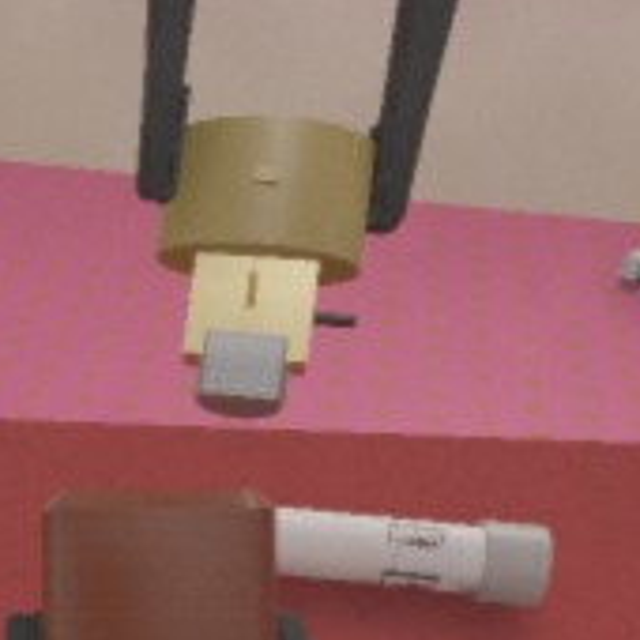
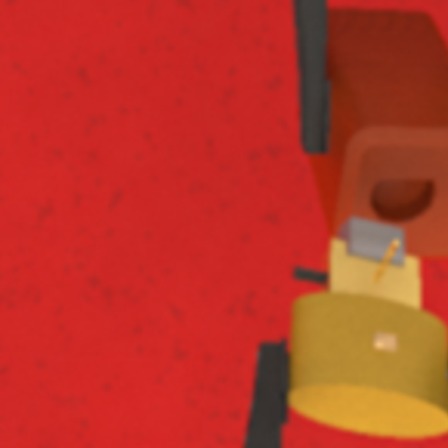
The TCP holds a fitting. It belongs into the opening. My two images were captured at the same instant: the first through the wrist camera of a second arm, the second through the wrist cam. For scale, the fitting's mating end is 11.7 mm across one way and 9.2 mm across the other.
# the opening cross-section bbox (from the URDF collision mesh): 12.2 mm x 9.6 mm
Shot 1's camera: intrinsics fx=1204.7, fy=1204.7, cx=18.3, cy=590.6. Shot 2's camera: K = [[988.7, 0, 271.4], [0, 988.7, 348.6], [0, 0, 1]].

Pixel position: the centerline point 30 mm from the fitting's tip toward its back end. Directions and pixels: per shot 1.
x=266, y=193
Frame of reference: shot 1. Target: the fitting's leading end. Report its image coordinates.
x=238, y=404
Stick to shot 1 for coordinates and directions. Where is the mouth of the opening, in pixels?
x=172, y=495
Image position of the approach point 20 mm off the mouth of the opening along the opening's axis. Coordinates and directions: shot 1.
x=172, y=342
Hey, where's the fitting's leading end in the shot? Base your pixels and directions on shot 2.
x=370, y=234
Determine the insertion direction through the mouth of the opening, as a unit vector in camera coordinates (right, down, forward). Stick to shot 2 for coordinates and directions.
[-0.12, -0.68, 0.72]
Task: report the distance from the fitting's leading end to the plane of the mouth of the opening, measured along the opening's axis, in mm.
11.9 mm
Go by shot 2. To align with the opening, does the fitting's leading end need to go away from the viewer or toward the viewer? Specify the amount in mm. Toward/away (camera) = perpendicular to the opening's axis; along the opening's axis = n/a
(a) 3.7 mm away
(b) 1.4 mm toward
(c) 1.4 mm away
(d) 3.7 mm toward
a
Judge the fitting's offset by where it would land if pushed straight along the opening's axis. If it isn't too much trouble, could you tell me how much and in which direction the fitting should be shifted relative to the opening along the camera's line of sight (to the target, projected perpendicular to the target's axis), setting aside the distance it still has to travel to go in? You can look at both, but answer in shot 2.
3.7 mm away from the camera
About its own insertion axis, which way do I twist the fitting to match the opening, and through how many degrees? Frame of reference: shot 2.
Counterclockwise, through 9.0 degrees.
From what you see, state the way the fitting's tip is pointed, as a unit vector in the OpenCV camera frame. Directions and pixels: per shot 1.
[-0.16, 0.97, -0.17]
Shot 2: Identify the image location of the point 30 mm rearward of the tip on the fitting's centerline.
x=370, y=372
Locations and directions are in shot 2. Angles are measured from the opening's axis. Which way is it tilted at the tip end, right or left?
right
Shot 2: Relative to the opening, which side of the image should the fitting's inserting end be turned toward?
Left
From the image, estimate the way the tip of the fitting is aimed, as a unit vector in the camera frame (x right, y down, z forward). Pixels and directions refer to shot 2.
[0.06, -0.80, 0.59]
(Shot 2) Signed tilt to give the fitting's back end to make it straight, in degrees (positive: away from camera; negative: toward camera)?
-6.1°
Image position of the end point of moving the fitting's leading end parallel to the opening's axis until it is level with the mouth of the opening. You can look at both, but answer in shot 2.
x=358, y=196
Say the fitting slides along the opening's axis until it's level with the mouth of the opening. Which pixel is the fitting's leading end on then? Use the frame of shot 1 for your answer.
x=238, y=495
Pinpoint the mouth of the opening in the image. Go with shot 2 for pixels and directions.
x=403, y=197
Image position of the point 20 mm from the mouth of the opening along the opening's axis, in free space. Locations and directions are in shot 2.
x=427, y=263
